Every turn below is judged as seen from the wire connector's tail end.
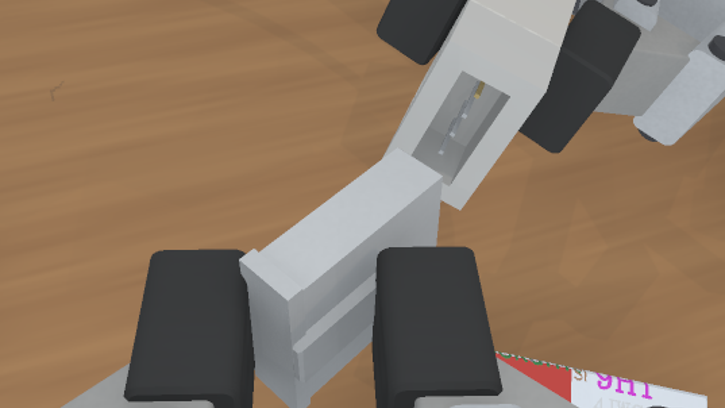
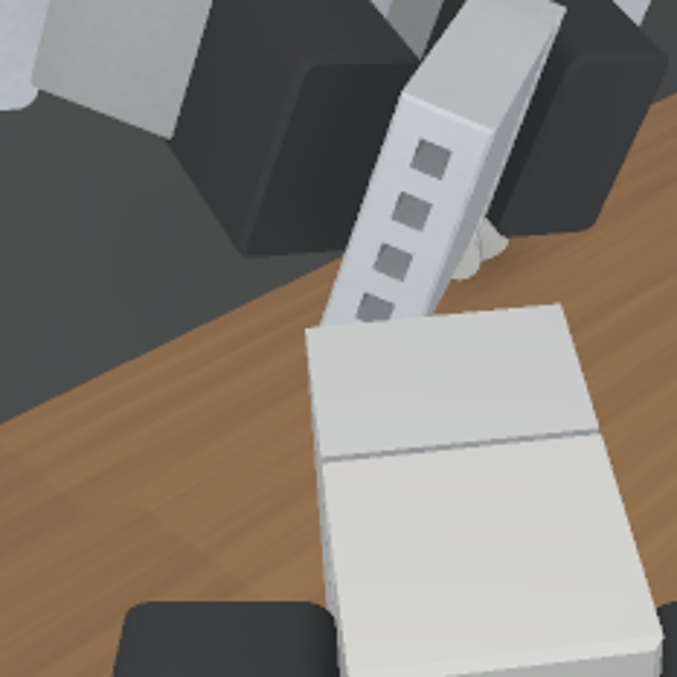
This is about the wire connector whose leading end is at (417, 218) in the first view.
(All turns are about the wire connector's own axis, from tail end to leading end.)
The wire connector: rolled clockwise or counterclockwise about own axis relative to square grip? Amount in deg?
2.4° counterclockwise

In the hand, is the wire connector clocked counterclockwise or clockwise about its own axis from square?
Counterclockwise
